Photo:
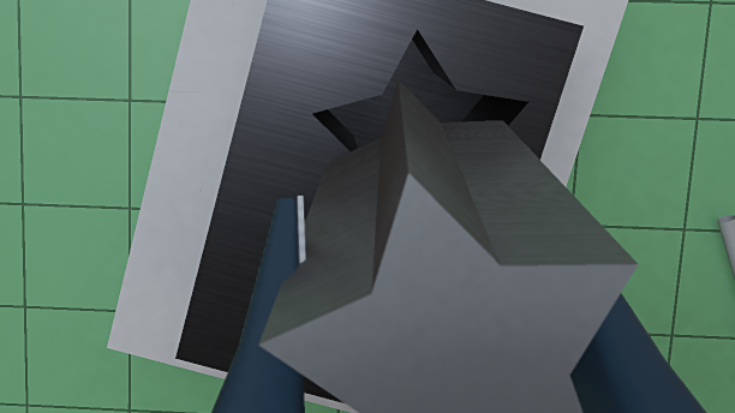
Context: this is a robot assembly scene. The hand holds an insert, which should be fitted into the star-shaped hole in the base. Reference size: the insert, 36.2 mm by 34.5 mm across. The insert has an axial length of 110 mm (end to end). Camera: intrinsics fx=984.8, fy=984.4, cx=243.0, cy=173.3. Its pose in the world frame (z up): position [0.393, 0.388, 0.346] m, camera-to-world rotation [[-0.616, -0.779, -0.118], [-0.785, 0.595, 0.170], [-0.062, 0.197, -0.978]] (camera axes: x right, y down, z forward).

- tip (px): [420, 169]
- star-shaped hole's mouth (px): [420, 142]
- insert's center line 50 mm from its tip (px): [430, 223]
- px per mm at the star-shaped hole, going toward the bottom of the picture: 4.7
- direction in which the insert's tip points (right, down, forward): [0.14, -0.17, 0.97]
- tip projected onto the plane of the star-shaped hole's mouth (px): [415, 162]
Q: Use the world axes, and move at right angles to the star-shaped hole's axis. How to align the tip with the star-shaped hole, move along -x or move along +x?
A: +x
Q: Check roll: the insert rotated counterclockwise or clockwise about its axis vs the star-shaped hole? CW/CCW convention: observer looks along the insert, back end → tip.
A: counterclockwise
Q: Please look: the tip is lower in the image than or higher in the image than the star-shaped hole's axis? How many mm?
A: lower, 4.3 mm
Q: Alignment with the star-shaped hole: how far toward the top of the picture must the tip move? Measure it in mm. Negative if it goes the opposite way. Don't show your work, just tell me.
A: 4.3
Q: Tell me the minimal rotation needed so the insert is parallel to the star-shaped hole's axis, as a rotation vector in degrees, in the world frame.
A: [3, -4, 0]
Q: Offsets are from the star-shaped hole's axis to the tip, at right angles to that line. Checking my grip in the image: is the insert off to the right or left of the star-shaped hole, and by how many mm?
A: Left, 0.9 mm
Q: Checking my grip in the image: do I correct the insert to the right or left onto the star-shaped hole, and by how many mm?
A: Right, 0.9 mm
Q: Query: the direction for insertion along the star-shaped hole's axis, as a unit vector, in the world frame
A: [0.00, 0.00, -1.00]
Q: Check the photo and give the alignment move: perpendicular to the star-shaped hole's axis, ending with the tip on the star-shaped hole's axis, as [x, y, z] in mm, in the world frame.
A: [2.9, -3.3, 0.0]
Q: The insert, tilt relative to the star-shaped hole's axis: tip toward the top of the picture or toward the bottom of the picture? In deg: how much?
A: down, 1.4 degrees
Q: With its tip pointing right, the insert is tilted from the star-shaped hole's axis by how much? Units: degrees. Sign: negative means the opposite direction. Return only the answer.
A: 4.7
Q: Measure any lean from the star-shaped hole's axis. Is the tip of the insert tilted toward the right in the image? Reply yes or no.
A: yes
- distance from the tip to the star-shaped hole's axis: 4.4 mm
